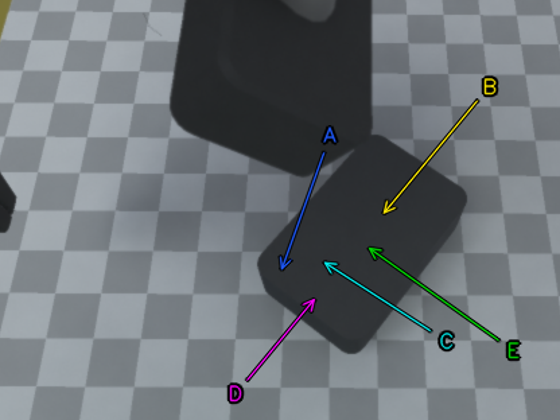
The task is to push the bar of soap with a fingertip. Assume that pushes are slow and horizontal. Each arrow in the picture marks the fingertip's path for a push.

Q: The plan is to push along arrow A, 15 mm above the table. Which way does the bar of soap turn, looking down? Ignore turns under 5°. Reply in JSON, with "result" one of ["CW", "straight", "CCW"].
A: {"result": "CCW"}
